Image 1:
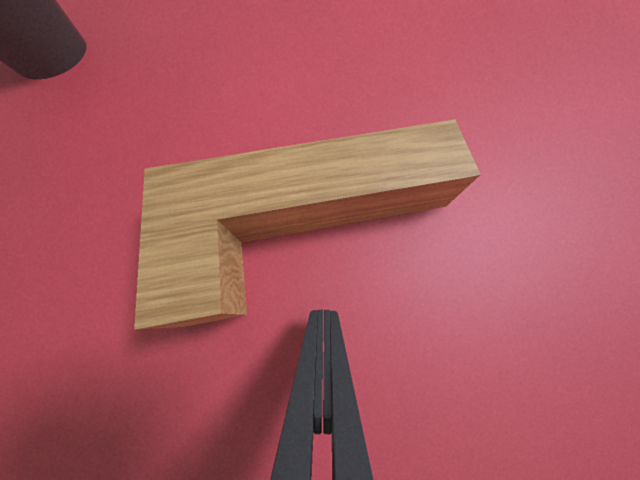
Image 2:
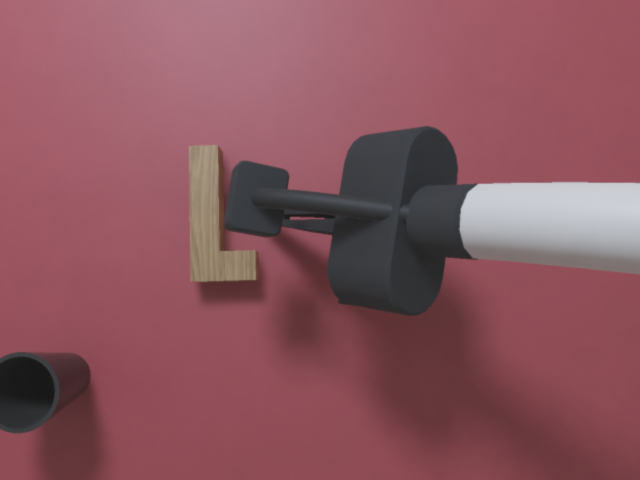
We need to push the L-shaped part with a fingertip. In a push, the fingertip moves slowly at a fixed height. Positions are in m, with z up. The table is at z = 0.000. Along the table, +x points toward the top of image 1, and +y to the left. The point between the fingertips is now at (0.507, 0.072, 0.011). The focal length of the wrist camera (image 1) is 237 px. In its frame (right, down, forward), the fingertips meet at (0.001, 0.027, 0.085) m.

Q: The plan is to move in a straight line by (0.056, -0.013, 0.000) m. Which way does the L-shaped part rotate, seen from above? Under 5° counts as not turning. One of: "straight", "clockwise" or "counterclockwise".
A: counterclockwise
